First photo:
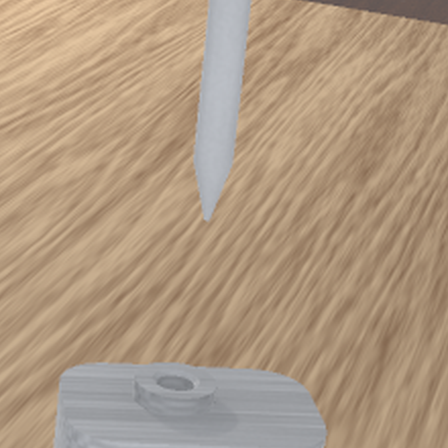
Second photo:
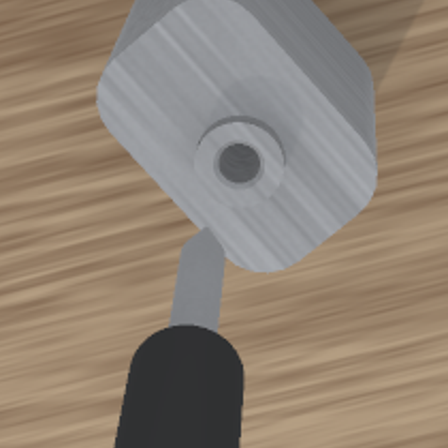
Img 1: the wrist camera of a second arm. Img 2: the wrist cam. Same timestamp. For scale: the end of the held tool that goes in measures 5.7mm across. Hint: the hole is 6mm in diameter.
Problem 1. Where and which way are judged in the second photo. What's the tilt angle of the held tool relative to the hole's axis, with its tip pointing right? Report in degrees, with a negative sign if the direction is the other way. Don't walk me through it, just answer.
-1
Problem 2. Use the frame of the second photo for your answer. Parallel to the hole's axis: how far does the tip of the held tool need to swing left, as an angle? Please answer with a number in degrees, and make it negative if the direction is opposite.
-1
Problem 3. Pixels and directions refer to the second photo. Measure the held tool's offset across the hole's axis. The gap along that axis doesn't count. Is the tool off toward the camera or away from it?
away
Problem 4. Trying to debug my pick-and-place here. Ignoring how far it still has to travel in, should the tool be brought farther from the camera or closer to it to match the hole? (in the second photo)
Closer
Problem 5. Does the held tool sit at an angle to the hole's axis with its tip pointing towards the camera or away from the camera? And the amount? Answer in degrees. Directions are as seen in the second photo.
2° towards
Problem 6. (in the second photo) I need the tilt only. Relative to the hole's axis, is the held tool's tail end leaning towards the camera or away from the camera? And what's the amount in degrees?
2° away
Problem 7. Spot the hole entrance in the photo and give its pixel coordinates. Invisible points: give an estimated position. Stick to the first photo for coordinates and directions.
[175, 380]
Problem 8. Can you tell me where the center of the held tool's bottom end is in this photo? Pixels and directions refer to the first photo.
[206, 219]
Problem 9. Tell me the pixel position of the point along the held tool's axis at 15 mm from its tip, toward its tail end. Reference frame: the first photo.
[217, 116]
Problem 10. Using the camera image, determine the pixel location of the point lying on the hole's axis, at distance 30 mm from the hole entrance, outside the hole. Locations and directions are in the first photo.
[202, 190]
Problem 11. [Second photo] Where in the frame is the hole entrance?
[239, 165]
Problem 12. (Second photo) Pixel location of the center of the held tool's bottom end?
[206, 229]
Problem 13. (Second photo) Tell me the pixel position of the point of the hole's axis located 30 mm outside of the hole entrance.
[225, 243]
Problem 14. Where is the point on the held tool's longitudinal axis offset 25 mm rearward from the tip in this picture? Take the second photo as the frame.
[195, 313]
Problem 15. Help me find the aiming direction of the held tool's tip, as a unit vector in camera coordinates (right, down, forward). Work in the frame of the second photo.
[0.00, -0.33, 0.95]
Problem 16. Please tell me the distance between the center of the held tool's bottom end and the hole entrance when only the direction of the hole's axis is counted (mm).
25
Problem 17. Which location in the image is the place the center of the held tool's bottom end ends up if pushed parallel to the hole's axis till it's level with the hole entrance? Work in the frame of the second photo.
[219, 165]
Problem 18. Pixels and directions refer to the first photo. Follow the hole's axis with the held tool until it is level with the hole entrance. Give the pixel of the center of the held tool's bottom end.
[184, 374]
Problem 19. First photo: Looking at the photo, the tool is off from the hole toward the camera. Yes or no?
No
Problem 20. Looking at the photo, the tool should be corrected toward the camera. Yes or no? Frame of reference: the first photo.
Yes
